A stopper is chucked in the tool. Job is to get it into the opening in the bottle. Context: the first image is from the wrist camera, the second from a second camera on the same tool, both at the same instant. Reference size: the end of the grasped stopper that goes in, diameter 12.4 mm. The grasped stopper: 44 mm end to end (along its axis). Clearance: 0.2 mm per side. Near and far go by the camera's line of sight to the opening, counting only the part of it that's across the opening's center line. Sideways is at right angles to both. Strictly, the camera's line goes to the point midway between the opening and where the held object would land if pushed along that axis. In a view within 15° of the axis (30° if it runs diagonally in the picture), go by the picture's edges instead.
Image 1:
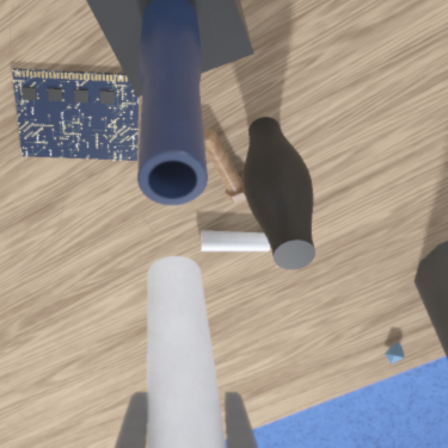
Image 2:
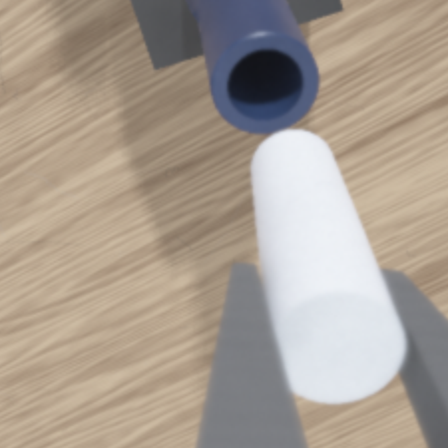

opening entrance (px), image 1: (172, 180)
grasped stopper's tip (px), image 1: (174, 274)
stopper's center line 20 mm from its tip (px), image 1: (179, 354)
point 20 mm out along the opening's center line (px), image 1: (173, 233)
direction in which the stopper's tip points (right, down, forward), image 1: [-0.07, -0.61, 0.79]
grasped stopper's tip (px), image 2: (292, 168)
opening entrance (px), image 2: (265, 85)
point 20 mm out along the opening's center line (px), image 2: (280, 132)
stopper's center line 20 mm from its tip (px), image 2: (309, 235)
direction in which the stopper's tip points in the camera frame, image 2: [0.06, -0.43, 0.90]
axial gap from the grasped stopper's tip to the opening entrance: 3.26 cm
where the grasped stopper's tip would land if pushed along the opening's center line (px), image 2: (265, 85)
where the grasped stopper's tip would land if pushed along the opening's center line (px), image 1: (172, 180)
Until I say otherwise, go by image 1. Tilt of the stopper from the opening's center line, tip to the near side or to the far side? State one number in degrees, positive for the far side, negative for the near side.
-1.0
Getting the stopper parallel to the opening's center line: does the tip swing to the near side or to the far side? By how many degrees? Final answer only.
1.0° to the far side
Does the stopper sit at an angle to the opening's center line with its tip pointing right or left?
left
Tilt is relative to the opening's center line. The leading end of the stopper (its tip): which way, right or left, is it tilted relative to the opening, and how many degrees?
Left, 2.4°
